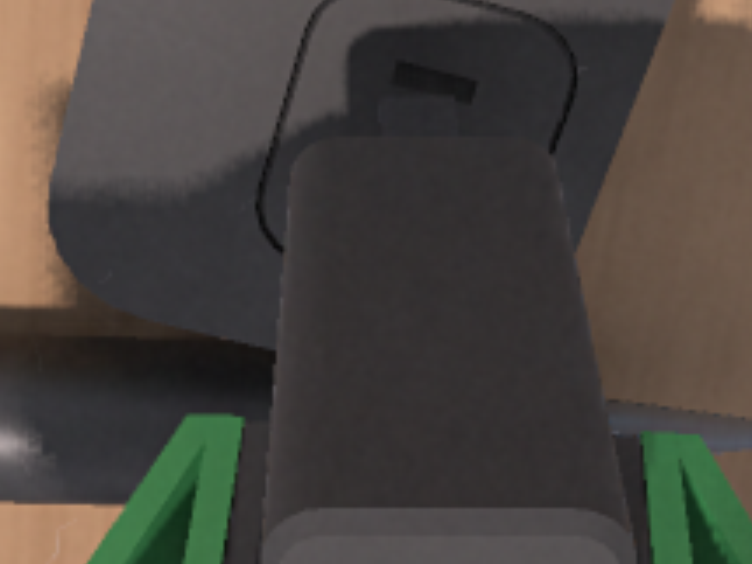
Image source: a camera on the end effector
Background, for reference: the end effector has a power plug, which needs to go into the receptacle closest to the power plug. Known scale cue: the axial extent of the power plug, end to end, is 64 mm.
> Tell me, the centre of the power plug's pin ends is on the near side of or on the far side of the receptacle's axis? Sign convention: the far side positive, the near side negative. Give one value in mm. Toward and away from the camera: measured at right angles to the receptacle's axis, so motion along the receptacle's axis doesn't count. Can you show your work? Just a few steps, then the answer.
Tip at (416, 169), receptacle at (413, 145)
Gap along the axis ≈ 1.9 mm
Pushed straight in, it lands at (416, 158)
Its miss has a component of 13.3 px to the far side
Scale that way ≈ 10.03 px/mm
Offset = 13.3 / 10.03 = 1.3 mm
Answer: 1.3

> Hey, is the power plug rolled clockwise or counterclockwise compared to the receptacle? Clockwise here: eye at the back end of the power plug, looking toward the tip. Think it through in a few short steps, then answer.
Across its tip, its midline runs from (379, 169) to (453, 169)
Matched to the receptacle, that would run from (381, 161) to (451, 178)
So it's rolled about 16° counterclockwise
Answer: counterclockwise

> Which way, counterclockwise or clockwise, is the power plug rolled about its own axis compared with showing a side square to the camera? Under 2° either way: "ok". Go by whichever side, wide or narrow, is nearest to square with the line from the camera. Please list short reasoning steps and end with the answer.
Across its tip, its midline runs from (379, 169) to (453, 169)
Square to the camera, that would run from (379, 171) to (453, 167)
So it's rolled about 3° clockwise
Answer: clockwise

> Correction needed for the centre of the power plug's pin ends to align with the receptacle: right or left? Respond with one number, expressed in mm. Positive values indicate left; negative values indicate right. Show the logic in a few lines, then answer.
Tip at (416, 169), receptacle at (413, 145)
Gap along the axis ≈ 1.9 mm
Pushed straight in, it lands at (416, 158)
Its miss has a component of 2.6 px right
Scale that way ≈ 11.54 px/mm
Offset = 2.6 / 11.54 = 0.2 mm
Answer: 0.2

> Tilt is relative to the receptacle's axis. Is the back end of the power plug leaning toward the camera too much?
Yes

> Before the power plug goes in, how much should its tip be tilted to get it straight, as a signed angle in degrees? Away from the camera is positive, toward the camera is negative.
-3°
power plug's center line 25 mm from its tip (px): (425, 326)
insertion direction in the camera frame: [0.02, -0.45, 0.89]
